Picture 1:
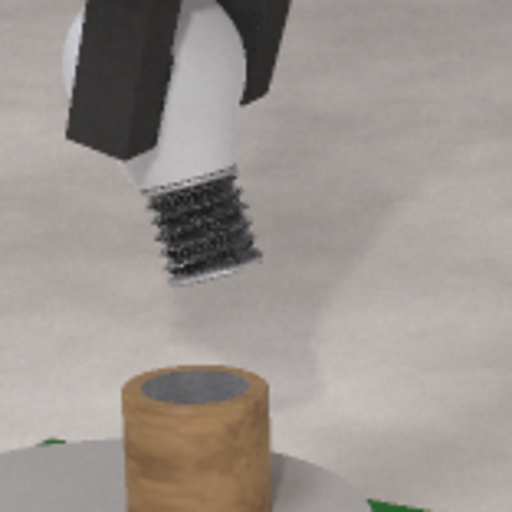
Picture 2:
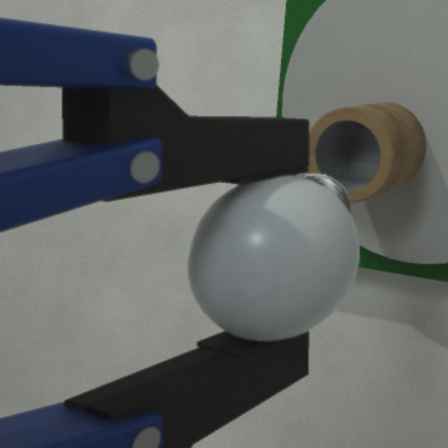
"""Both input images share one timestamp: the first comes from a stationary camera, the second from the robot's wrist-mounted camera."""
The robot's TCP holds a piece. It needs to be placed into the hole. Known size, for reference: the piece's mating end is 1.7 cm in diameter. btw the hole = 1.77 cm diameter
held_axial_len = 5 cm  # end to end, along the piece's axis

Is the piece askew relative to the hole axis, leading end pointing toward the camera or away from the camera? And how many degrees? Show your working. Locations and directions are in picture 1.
If it were straight, the piece would be seen about 73° from end-on
It's seen about 84° from end-on
Its back end leans 84 - 73 = 11° away from the camera, so its leading end points toward the camera
Answer: 11° toward
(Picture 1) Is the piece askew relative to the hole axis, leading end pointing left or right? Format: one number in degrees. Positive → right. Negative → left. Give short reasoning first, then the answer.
Leading end at [216, 273]
20 mm back along its center line: [182, 158]
If it were straight, that would be at [212, 158]
The difference has a component of 30.6 px left
At about 6.18 px/mm, that's 30.6 / 6.18 = 5.0 mm
Its back end leans asin(5.0 / 20) = 14° that way, so its leading end points right
Answer: 14
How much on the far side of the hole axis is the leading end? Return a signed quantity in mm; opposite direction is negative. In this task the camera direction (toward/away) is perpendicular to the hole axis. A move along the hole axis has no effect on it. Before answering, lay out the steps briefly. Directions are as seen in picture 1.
Picture 1: leading end at [216, 273], hole at [195, 386]
Picture 2: leading end at [315, 208], hole at [347, 155]
Let g be the gap along the axis, d the offset away from picture 1's camera, and s the offset to the right in picture 1
s ≈ 4.2 mm
In picture 1 it looks 18.9 mm out along the axis: 0.95 g + 0.32 d = 18.9
In picture 2 it looks 9.8 mm across the axis (down is positive): 0.98 d + 0.22 s = 9.8
Solving: g = 16.8 mm, d = 9.1 mm
Answer: 9.1
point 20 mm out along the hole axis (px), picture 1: [190, 272]
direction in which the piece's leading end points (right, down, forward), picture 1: [0.24, 0.95, 0.21]
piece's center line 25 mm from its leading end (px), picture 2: [290, 239]
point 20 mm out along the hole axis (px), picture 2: [305, 166]
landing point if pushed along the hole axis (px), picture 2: [350, 195]
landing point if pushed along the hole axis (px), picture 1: [220, 368]
